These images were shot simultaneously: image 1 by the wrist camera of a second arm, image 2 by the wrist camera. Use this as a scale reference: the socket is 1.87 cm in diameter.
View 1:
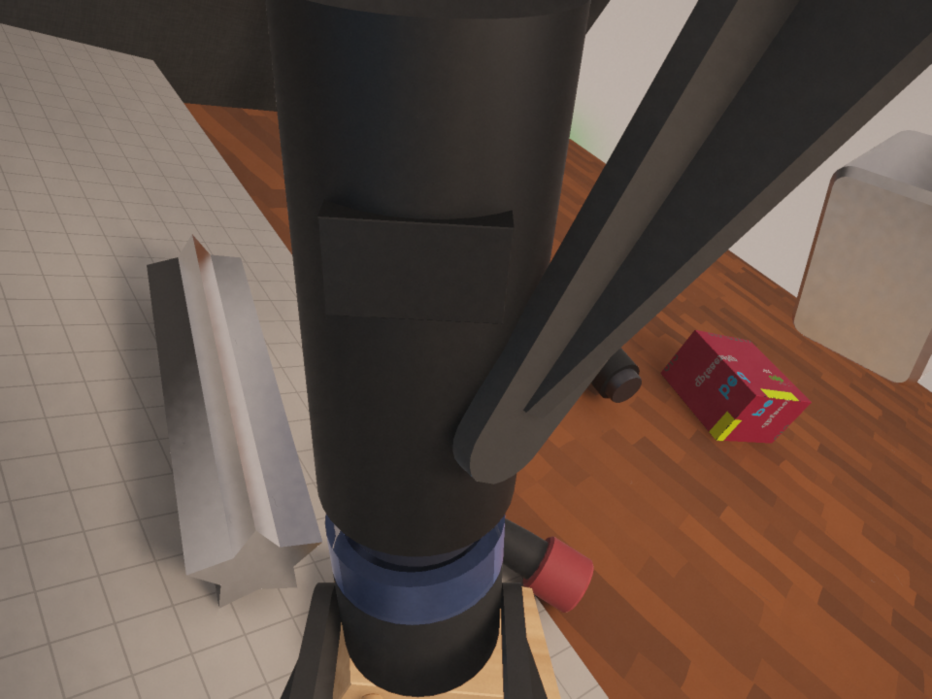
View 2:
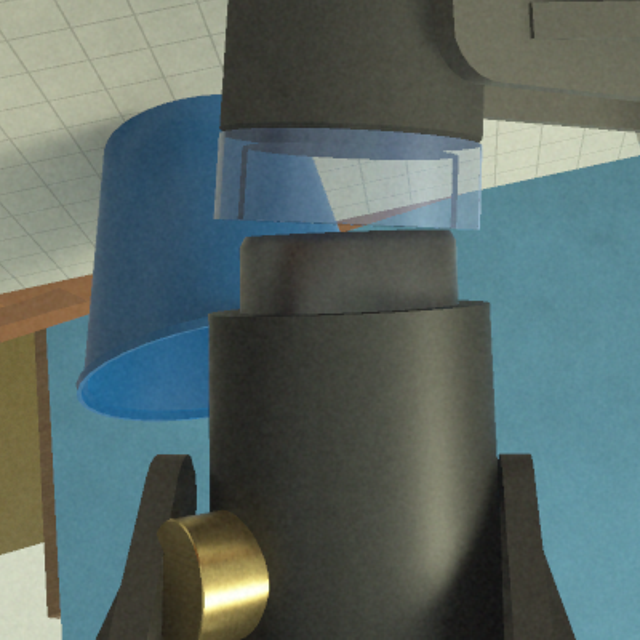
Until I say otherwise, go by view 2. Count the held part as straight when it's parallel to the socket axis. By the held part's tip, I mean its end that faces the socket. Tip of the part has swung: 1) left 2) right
1
